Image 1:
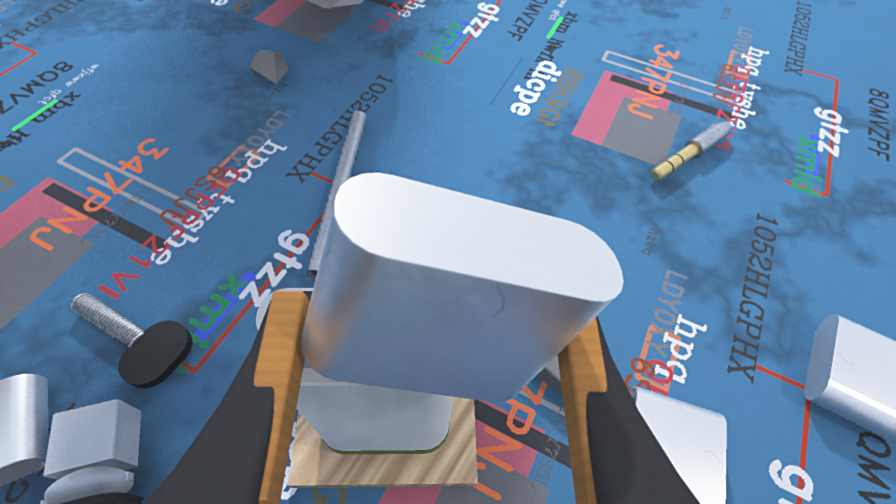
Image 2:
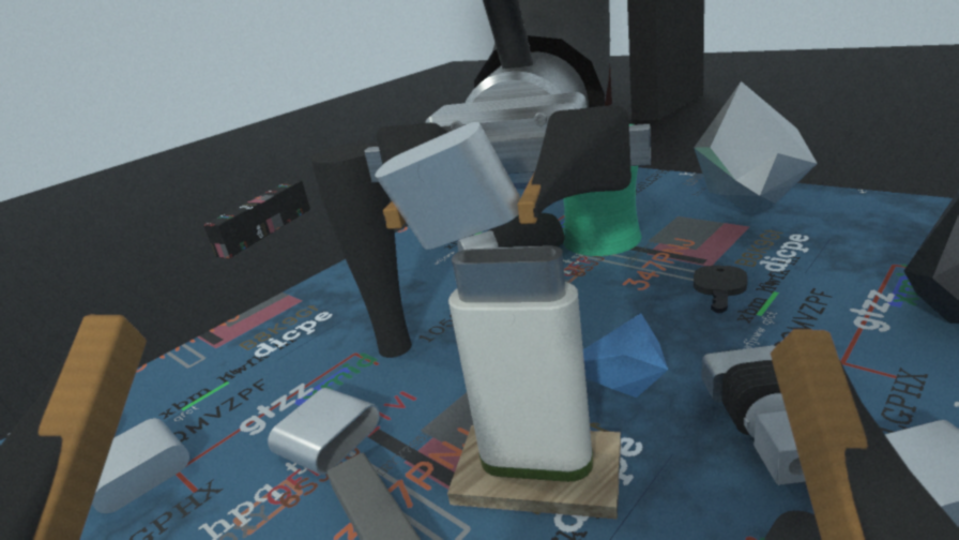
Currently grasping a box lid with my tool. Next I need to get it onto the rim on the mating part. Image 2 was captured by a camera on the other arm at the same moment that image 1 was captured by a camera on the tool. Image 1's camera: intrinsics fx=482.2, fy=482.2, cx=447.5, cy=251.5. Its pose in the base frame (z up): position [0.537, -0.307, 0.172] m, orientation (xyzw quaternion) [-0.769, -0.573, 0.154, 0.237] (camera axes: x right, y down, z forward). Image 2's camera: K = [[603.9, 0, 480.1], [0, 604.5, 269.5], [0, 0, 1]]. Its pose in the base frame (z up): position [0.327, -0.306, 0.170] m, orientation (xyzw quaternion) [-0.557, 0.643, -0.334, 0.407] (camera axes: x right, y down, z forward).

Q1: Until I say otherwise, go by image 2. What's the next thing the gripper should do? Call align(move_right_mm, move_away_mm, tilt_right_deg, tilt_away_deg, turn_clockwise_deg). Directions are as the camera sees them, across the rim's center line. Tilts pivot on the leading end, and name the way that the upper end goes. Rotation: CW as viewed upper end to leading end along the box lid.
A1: align(9.2, -13.2, 20, 4, -1)
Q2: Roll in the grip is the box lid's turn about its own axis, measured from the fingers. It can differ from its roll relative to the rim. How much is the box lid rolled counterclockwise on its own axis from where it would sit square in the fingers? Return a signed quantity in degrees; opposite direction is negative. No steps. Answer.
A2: +1.5
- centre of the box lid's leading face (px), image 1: (419, 354)
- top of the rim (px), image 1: (352, 314)
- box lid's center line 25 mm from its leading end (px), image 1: (477, 257)
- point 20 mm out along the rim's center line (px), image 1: (334, 256)
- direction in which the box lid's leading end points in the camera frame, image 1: [-0.34, 0.64, 0.69]
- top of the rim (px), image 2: (506, 255)
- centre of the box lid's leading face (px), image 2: (471, 225)
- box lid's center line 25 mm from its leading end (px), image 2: (432, 161)
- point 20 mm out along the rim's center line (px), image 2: (497, 194)
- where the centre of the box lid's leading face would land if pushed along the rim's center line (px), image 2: (474, 242)
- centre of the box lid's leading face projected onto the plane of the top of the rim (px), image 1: (419, 366)
